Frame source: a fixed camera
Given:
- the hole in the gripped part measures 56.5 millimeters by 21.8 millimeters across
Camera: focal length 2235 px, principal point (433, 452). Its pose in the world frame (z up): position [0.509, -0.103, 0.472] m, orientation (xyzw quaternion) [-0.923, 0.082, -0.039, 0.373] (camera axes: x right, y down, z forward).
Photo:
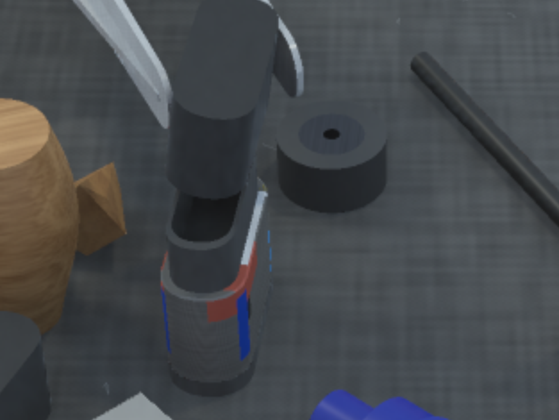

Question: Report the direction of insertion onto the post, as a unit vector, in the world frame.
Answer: [0.00, 0.00, -1.00]
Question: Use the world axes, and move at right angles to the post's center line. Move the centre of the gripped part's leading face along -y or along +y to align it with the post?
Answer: -y
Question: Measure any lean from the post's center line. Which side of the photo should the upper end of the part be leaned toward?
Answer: The left.
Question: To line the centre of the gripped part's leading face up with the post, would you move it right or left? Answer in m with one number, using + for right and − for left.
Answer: -0.0031
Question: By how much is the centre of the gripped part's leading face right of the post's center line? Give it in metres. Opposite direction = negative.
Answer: 0.0031
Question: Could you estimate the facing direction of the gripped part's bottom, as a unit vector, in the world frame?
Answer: [-0.14, 0.05, -0.99]
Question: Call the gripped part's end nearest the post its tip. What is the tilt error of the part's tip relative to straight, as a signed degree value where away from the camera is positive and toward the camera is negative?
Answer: +2°
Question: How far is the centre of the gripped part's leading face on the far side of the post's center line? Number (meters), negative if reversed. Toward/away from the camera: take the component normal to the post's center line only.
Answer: 0.0144
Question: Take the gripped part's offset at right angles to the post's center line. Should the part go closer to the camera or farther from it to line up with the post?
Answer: Closer
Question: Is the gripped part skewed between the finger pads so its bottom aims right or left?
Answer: left
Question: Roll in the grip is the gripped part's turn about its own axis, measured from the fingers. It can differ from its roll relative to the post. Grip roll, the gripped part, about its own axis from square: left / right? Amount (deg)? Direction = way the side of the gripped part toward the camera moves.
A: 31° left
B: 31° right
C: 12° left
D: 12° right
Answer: A
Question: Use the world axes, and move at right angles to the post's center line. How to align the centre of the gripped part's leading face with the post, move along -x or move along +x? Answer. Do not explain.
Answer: -x
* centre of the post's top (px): (211, 188)
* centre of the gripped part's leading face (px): (218, 134)
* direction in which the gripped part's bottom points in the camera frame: [-0.16, 0.67, 0.72]
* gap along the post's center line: 0.0083 m
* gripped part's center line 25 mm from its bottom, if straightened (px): (212, 64)
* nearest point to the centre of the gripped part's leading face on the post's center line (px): (209, 166)
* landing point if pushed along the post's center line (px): (219, 156)
